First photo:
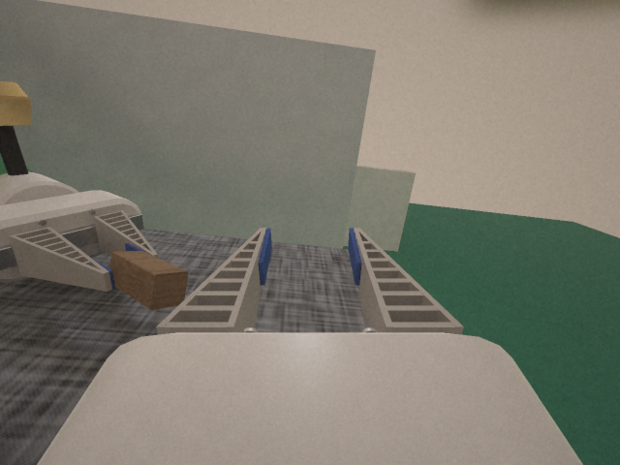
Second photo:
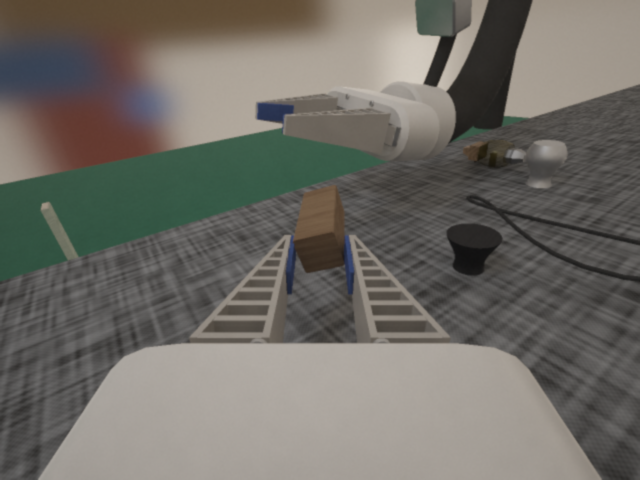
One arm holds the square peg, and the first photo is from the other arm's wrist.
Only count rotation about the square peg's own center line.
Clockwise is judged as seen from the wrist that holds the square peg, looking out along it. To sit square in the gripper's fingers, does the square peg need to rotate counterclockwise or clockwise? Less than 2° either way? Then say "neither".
Clockwise
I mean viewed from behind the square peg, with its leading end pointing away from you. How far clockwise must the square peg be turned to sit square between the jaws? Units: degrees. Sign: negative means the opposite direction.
17
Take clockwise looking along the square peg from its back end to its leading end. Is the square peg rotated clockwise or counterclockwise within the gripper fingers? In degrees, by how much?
Counterclockwise, 17°
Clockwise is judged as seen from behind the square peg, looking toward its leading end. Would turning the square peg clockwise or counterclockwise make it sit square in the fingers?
Clockwise
